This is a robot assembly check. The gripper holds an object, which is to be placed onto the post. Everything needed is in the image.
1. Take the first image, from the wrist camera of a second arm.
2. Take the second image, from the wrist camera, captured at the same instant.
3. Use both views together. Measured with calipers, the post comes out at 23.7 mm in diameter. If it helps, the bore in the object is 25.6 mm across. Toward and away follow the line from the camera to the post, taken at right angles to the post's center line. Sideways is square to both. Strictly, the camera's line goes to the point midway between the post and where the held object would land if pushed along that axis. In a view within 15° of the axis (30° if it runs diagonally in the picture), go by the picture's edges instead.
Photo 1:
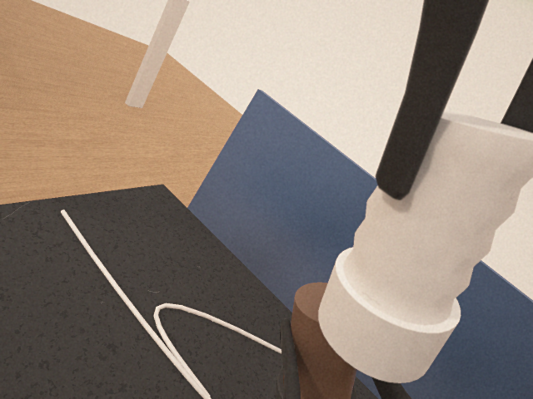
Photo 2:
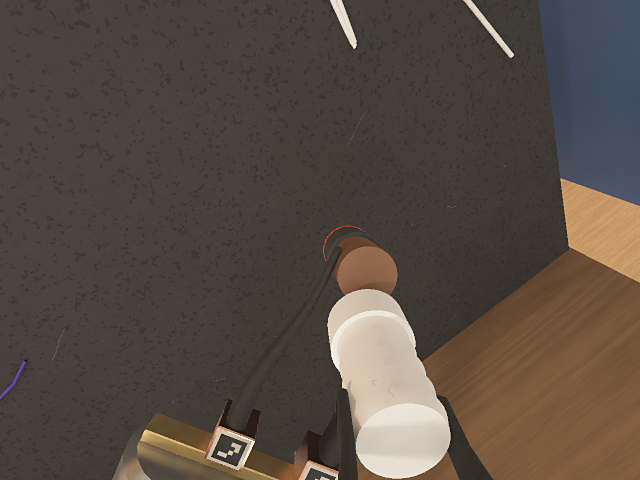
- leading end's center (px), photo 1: [372, 329]
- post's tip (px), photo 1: [331, 302]
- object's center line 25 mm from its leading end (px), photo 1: [408, 255]
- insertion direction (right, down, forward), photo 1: [-0.10, 0.95, 0.29]
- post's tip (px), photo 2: [367, 276]
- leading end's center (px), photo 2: [365, 323]
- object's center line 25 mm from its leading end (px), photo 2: [378, 363]
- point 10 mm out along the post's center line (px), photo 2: [372, 282]
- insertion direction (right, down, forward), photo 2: [-0.04, -0.12, 0.99]
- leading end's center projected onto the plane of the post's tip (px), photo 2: [363, 320]
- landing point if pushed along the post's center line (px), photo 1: [369, 341]

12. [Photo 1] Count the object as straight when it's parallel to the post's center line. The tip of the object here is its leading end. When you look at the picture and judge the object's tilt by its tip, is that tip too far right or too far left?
The tip is too far left.

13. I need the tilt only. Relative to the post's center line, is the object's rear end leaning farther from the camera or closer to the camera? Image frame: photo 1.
closer

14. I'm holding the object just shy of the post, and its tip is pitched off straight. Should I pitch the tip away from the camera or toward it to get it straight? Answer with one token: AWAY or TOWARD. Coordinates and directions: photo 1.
TOWARD

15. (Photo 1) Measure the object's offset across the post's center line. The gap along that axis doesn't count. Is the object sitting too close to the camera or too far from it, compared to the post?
Too close

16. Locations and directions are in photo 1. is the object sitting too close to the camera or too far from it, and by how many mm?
too close to the camera, 12.9 mm

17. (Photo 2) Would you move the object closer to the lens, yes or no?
Yes
